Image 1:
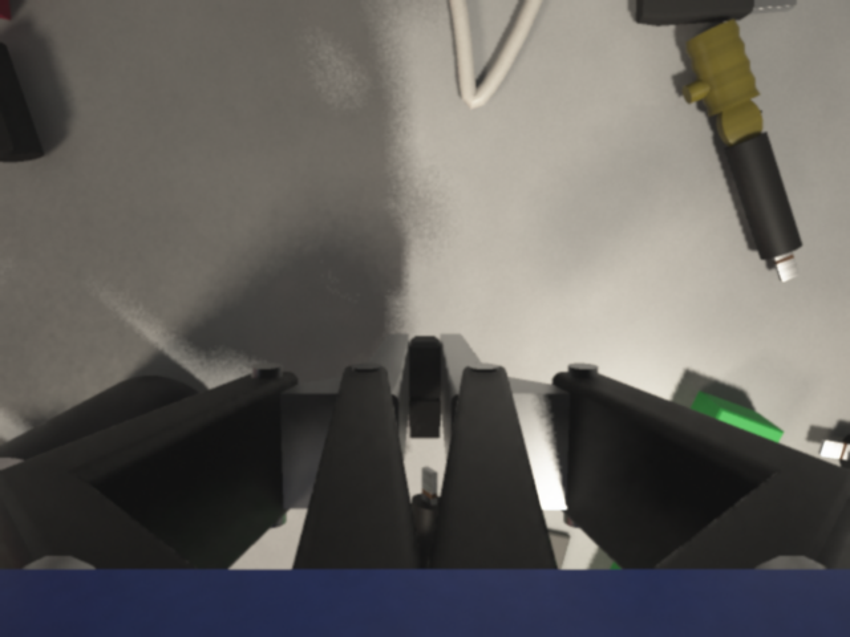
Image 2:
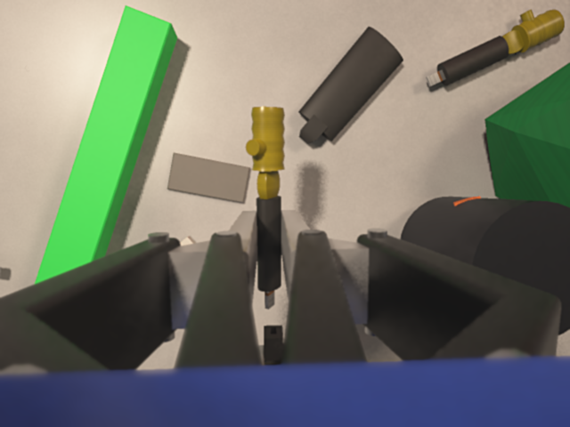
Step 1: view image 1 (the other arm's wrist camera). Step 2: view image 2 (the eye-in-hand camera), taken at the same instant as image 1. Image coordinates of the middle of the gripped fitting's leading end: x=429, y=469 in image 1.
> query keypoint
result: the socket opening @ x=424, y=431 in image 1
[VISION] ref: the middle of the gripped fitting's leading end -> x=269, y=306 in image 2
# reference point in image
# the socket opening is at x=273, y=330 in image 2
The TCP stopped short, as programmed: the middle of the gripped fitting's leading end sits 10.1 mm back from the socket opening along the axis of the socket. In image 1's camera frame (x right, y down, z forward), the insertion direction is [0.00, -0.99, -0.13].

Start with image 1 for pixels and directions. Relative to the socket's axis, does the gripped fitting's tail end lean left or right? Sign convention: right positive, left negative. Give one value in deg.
0
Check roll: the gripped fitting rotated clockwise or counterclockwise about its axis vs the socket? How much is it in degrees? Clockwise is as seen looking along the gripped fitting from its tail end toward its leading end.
Unclear from this view: probably between 46 degrees clockwise and 14 degrees clockwise. A closer look or another angle would help.
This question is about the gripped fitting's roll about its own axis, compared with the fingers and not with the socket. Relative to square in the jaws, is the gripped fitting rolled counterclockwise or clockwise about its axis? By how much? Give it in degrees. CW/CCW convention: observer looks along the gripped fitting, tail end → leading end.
Hard to tell from this view: probably between 42 degrees clockwise and 10 degrees clockwise. I'd look again from closer, or from another side.
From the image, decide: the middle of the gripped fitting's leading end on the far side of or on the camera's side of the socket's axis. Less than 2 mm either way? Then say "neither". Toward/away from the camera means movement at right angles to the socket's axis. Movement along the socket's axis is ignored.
neither
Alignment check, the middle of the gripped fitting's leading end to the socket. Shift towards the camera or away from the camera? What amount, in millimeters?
0.1 mm towards
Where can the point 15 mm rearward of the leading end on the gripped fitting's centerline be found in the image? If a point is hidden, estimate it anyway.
x=429, y=526
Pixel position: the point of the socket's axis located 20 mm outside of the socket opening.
x=424, y=506
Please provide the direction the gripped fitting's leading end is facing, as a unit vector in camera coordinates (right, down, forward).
[0.01, -1.00, -0.08]
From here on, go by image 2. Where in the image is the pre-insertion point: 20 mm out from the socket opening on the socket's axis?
x=272, y=282
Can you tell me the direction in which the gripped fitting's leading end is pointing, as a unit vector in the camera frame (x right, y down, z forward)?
[0.00, 0.98, 0.20]
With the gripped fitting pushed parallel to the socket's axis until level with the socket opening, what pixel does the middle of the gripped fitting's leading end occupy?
x=270, y=330
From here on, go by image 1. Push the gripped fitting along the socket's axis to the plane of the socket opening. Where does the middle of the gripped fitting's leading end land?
x=429, y=431
